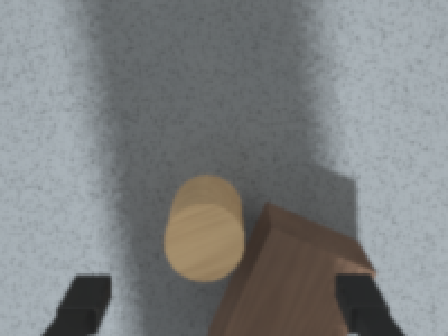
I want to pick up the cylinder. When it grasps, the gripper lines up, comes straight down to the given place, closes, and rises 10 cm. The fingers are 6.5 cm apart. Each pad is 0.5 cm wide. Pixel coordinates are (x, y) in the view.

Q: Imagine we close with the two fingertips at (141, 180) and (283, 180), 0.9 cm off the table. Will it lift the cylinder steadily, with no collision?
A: No.
